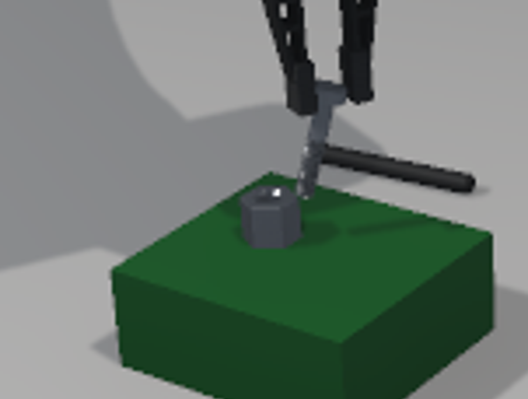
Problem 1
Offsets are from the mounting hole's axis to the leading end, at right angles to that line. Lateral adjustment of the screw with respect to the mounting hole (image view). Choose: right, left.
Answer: Left
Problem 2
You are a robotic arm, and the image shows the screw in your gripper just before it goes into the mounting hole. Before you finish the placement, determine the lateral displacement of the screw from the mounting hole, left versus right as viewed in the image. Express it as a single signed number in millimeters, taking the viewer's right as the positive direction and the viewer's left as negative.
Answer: +10.3 mm
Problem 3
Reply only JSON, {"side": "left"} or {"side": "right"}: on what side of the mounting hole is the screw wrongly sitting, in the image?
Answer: {"side": "right"}
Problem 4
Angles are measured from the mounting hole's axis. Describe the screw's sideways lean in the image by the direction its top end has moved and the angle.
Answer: Right, 16°
